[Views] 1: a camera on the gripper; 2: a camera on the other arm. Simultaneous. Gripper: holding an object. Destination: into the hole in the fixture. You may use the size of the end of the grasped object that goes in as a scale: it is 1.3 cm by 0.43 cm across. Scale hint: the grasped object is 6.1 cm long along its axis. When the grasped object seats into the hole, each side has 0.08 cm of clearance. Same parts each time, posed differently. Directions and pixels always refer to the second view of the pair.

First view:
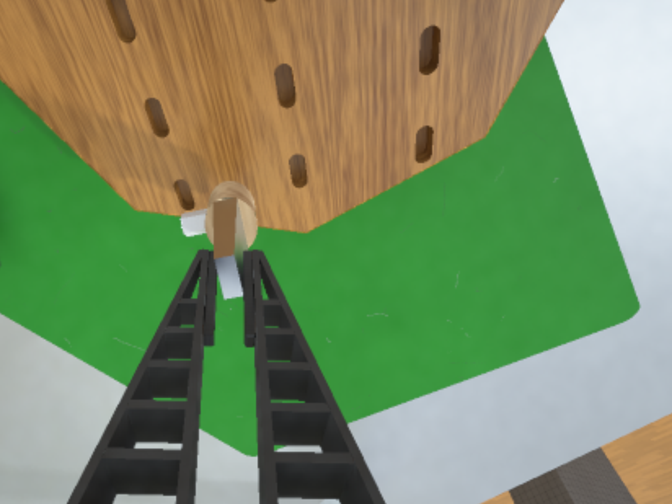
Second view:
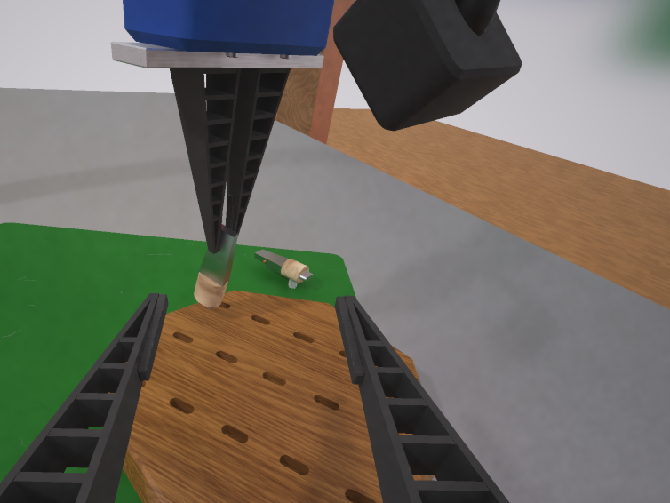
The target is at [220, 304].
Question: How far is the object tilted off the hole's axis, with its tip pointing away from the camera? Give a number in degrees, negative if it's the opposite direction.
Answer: +10

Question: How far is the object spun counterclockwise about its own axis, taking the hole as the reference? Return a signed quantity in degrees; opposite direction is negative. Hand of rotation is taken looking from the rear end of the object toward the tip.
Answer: -1

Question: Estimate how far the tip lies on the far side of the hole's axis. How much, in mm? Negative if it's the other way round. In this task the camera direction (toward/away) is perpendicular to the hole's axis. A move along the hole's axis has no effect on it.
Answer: -17

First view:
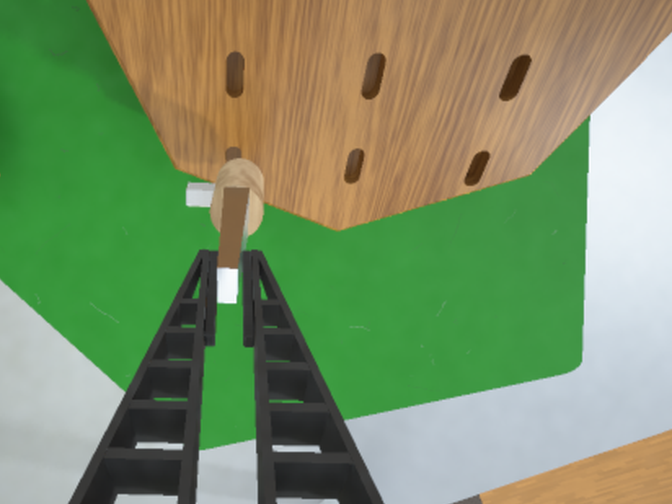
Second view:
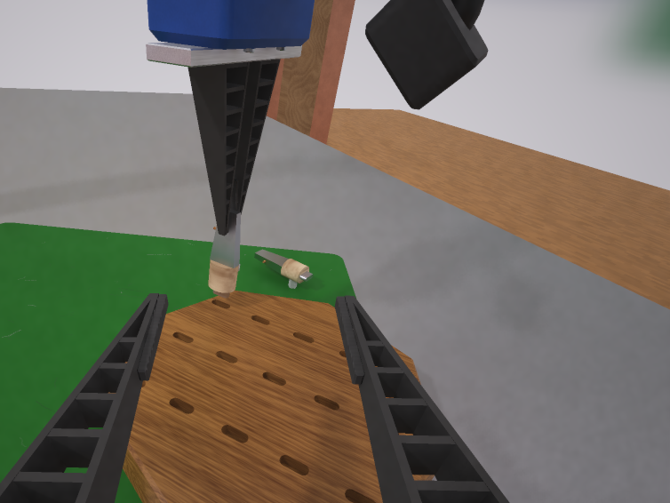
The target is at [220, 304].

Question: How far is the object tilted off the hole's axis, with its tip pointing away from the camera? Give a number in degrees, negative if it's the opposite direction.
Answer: -2

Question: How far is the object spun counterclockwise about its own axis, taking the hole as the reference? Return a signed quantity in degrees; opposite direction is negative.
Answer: 0

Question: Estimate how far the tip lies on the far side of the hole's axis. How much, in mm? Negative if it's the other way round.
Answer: -3

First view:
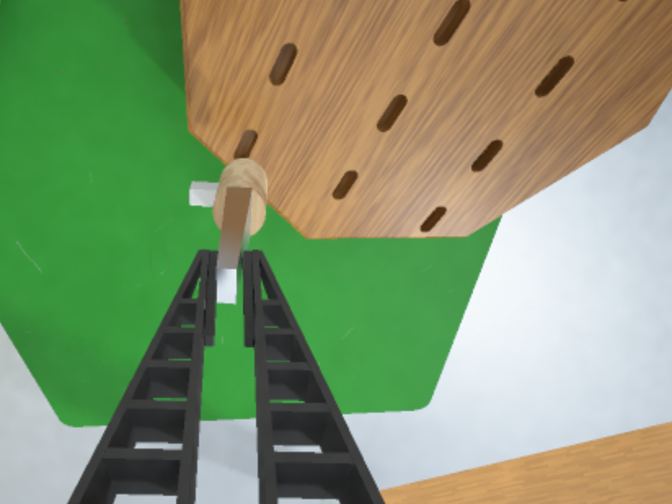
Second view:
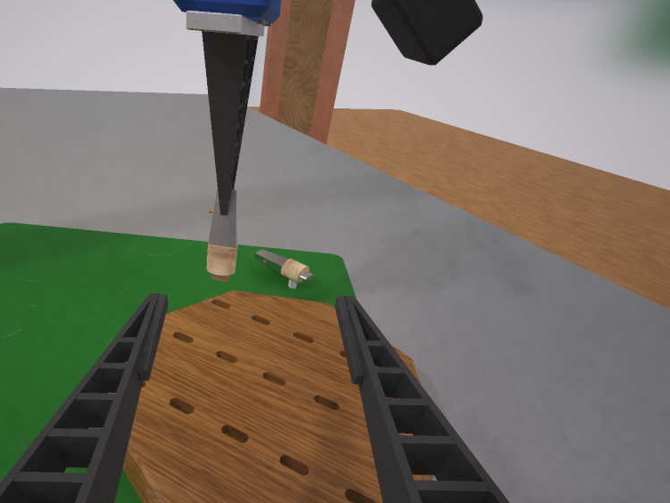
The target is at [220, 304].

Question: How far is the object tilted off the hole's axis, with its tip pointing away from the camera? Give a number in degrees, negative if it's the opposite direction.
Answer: -7

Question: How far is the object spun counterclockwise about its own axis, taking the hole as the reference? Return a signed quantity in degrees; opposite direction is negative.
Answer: +22

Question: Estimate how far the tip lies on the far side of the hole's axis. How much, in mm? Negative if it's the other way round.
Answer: +1

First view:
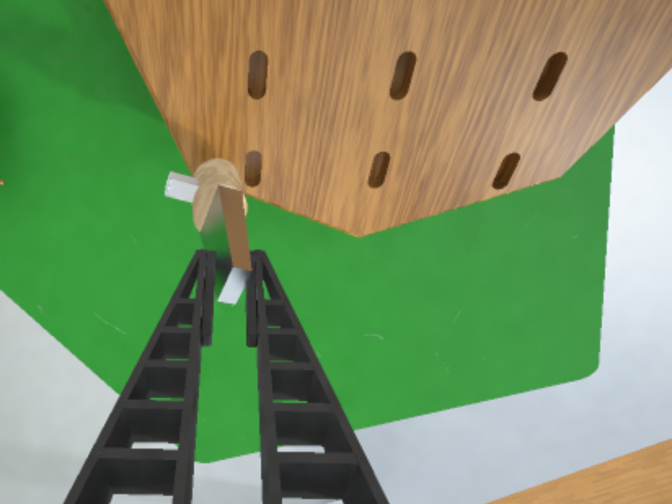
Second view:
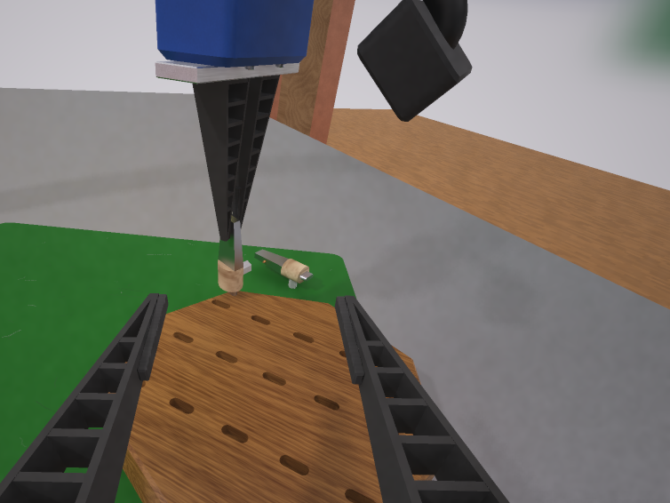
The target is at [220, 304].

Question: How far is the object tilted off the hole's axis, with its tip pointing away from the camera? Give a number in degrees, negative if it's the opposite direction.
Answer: +7

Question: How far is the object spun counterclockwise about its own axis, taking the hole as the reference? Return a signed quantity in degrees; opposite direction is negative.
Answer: -20

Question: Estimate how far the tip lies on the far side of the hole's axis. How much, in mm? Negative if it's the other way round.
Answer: +13
